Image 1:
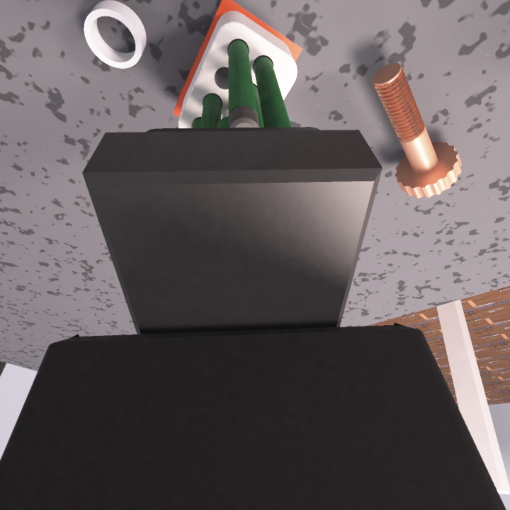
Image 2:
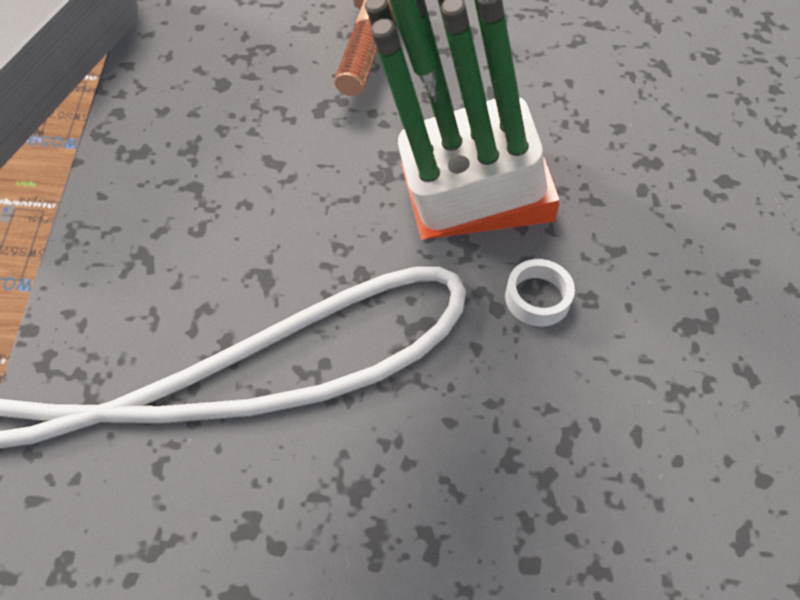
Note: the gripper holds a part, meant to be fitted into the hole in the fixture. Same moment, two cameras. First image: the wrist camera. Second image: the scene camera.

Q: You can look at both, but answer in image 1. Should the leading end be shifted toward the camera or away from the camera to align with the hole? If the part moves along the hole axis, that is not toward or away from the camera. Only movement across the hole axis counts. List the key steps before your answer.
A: Image 1: leading end at [227, 108], hole at [224, 78]
Image 2: leading end at [435, 101], hole at [458, 164]
Let g be the gap along the axis, d the offset away from image 1's camera, and s the offset to the right in image 1
s ≈ 1.3 mm
In image 1 it looks 10.8 mm out along the axis: 0.28 g + 0.96 d - 0.01 s = 10.8
In image 2 it looks 27.9 mm out along the axis: 0.62 g + 0.36 d + 0.7 s = 27.9
Solving: g = 44.5 mm, d = -1.7 mm
Answer: away

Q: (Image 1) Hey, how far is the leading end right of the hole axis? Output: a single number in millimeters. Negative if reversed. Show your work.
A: Leading end at [227, 108], hole at [224, 78]
Gap along the axis ≈ 44.8 mm
Pushed straight in, it lands at [227, 74]
Its miss has a component of 2.6 px right
Scale that way ≈ 2.01 px/mm
Offset = 2.6 / 2.01 = 1.3 mm
Answer: 1.3

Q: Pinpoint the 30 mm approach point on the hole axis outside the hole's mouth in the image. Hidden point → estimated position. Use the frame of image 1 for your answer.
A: [224, 99]

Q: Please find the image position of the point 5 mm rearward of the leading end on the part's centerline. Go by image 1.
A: [227, 112]

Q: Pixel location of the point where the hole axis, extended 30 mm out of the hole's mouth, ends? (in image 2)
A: [447, 123]

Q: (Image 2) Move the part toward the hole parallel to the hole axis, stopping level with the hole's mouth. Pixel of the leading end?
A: [453, 165]
